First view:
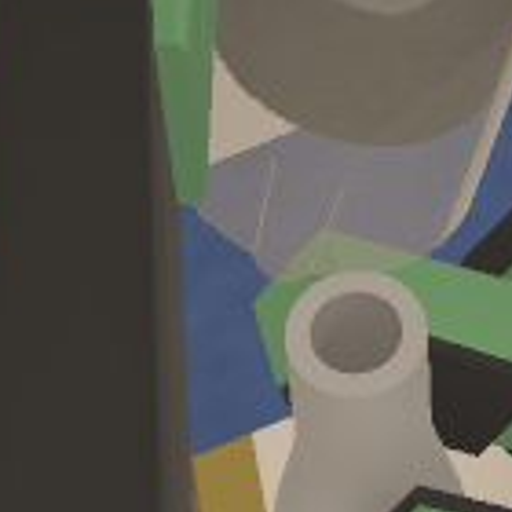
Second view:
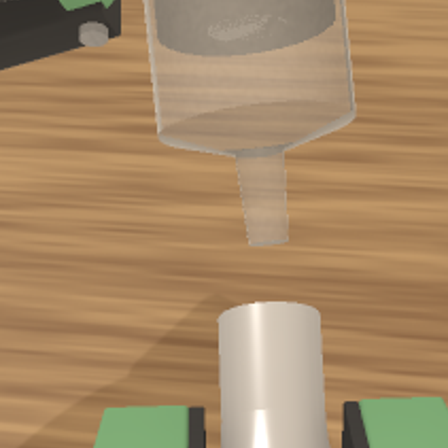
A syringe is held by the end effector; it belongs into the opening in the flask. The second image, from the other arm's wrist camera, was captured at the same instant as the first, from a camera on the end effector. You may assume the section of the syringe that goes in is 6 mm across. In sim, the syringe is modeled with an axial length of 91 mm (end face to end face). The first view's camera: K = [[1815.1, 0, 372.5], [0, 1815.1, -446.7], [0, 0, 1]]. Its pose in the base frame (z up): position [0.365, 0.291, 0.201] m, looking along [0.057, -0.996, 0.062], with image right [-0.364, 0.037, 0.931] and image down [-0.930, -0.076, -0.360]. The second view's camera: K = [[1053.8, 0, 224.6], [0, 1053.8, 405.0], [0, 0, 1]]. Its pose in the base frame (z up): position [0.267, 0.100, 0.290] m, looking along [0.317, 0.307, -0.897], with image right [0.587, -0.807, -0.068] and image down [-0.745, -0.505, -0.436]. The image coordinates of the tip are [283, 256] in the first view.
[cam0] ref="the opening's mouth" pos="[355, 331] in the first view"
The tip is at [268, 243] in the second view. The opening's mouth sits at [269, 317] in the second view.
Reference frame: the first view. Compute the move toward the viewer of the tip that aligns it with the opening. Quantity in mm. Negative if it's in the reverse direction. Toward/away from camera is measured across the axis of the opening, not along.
-0.5
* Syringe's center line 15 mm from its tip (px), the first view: [323, 126]
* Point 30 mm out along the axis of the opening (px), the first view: [336, 74]
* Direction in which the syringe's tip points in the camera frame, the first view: [-0.22, 0.83, 0.50]
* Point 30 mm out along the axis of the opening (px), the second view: [258, 78]
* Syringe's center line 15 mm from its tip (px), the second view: [255, 118]
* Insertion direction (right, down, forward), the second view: [0.03, 0.98, -0.22]
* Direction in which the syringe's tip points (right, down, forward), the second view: [0.10, 0.99, 0.04]
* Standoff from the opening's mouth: 11.0 mm
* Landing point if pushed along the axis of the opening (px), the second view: [272, 330]
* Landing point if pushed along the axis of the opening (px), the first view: [293, 344]
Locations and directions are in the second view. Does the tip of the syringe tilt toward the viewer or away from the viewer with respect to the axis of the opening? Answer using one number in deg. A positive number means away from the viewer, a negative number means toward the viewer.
15
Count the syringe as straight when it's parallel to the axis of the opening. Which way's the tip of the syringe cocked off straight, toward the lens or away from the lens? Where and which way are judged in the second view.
Away
